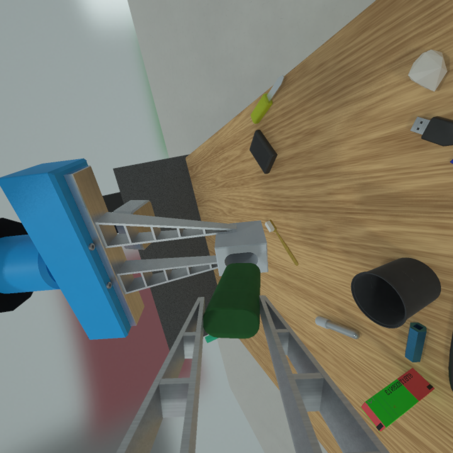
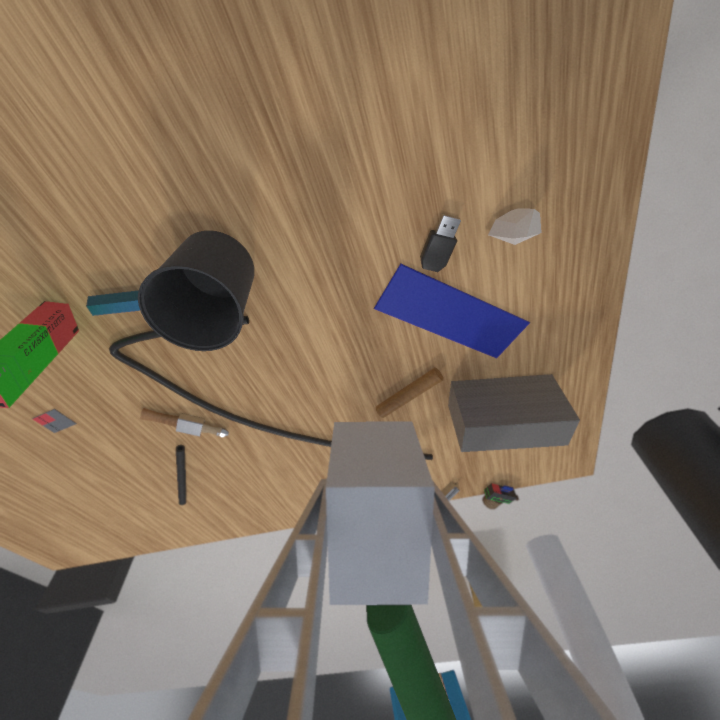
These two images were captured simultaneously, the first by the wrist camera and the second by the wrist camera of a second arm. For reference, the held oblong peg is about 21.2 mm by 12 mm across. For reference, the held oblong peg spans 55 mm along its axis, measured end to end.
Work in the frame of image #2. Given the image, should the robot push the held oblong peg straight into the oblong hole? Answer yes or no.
No. Tilt the held oblong peg's tail end 20.3 deg to the left and 4.7 deg further from the camera, pivoting on its leading end. Move the held oblong peg 2.9 mm to the left. Then guide it straight in.
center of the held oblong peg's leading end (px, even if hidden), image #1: (242, 272)
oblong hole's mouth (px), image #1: (241, 261)
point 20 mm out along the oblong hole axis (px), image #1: (243, 281)
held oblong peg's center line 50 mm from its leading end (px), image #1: (231, 316)
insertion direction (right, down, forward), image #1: [0.01, -0.47, 0.88]
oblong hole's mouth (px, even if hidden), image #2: (375, 555)
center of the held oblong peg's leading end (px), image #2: (384, 599)
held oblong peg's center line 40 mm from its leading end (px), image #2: (428, 708)
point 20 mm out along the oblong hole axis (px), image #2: (374, 612)
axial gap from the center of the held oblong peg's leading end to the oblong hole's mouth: 15.5 mm
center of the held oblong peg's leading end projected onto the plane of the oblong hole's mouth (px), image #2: (385, 555)
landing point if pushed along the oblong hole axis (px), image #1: (241, 257)
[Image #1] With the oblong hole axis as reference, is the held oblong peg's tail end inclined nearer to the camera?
yes
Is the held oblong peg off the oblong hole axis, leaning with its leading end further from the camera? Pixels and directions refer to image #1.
yes
